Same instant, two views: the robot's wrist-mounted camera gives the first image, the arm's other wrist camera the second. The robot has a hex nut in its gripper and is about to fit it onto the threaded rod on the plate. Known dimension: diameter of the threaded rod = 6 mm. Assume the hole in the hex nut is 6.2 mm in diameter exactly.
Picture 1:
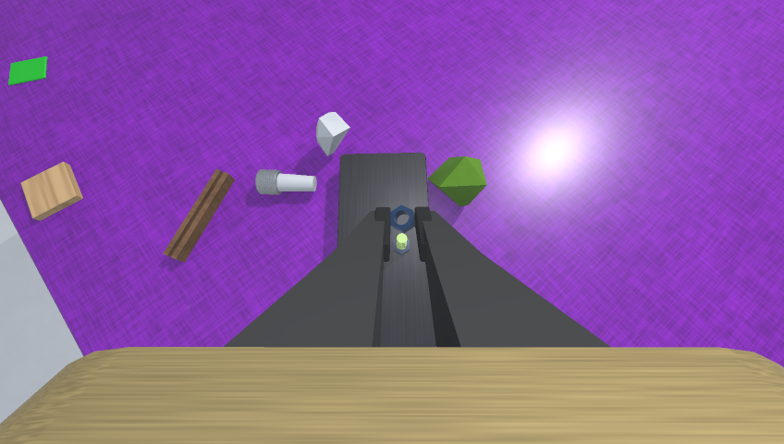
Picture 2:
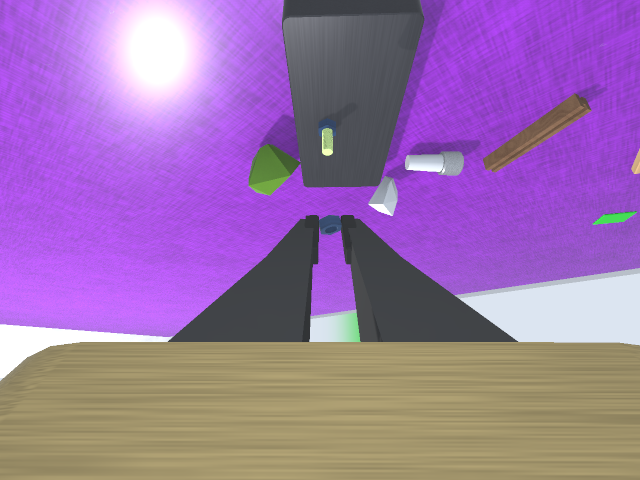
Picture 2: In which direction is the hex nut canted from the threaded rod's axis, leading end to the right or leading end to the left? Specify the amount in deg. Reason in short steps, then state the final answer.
Leading end at (328, 220)
10 mm back along its center line: (333, 239)
If it were straight, that would be at (328, 240)
The difference has a component of 5.0 px to the right
At about 2.23 px/mm, that's 5.0 / 2.23 = 2.2 mm
Its back end leans asin(2.2 / 10) = 13° that way, so its leading end points to the left
Final answer: 13° left
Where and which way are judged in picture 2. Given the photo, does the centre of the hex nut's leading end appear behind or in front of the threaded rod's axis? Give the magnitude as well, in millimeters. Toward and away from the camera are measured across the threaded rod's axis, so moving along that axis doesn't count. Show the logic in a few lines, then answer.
Picture 2: leading end at (328, 220), threaded rod at (327, 152)
Picture 1: leading end at (403, 221), threaded rod at (401, 238)
Let g be the gap along the axis, d the offset away from picture 2's camera, and s the offset to the right in picture 2
s ≈ 0.2 mm
In picture 2 it looks 30.5 mm out along the axis: 0.78 g + 0.63 d = 30.5
In picture 1 it looks 7.2 mm out along the axis: 0.27 g + 0.96 d - 0.1 s = 7.2
Solving: g = 42.7 mm, d = -4.5 mm
Final answer: 4.5 mm in front
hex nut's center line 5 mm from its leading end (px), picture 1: (401, 217)
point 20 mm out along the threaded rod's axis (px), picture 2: (327, 183)
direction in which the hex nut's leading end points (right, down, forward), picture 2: [-0.22, -0.88, 0.42]
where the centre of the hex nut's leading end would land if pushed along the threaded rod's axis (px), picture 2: (327, 146)
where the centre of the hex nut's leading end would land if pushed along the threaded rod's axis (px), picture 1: (401, 246)
